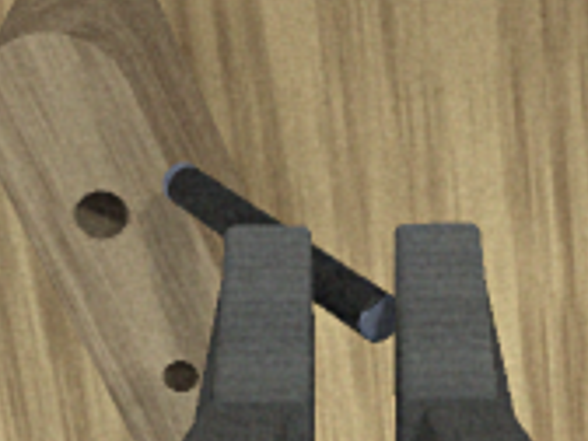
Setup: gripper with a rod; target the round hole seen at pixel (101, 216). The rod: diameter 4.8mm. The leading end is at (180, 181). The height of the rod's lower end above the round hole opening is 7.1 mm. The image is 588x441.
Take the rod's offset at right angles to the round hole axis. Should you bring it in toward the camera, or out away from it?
Out away from it
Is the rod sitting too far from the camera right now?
No
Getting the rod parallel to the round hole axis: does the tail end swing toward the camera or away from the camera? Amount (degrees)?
Away, 12 degrees
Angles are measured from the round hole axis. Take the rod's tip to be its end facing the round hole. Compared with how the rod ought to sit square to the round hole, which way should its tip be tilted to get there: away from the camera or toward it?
Toward it
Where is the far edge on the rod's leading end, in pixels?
(177, 201)
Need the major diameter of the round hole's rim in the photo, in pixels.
54 px
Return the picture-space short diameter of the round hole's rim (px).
48 px
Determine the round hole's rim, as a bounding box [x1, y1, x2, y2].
[74, 192, 128, 240]
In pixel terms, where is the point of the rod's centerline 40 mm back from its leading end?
(362, 305)
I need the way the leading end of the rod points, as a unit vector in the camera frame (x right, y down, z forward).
[-0.54, -0.23, 0.81]
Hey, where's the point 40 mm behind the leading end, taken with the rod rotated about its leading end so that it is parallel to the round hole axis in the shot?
(145, 360)
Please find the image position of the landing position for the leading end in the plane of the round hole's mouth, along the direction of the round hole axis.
(184, 156)
